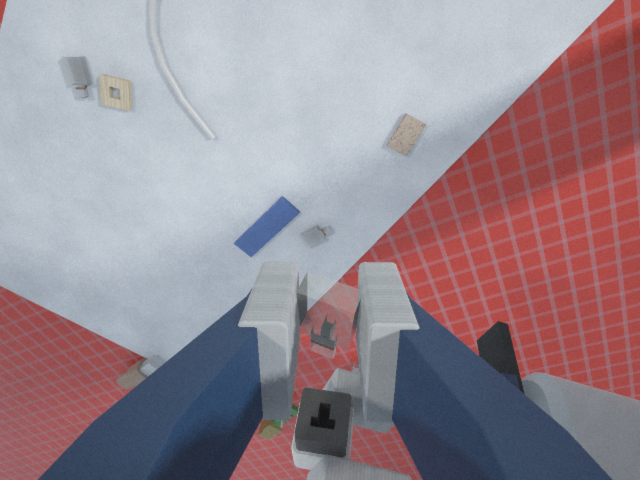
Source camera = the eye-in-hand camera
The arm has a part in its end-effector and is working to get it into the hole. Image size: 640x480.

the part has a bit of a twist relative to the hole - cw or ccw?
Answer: cw
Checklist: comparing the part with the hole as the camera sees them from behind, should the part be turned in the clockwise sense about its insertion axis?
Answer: No
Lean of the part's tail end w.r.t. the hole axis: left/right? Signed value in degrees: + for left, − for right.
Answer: -2
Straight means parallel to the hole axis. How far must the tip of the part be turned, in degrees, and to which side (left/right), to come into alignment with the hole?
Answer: 2 degrees, right
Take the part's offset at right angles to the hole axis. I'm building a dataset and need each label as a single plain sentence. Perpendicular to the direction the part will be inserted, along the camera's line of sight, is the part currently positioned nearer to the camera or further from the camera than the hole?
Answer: It is positioned further from the camera.
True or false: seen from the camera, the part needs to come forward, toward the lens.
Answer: True
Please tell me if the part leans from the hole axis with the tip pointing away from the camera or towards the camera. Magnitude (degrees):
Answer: Away, 7 degrees
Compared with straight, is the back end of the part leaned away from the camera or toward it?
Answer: Toward the camera
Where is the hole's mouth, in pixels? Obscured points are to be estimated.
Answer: [323, 415]
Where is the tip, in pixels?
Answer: [325, 345]
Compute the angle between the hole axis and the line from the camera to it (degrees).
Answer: 22 degrees
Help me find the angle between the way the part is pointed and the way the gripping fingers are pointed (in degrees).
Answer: 61 degrees
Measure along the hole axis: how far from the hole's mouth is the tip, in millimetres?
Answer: 25 mm
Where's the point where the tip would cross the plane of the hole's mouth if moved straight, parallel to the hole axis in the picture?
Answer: [325, 384]
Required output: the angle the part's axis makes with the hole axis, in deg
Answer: 7 degrees
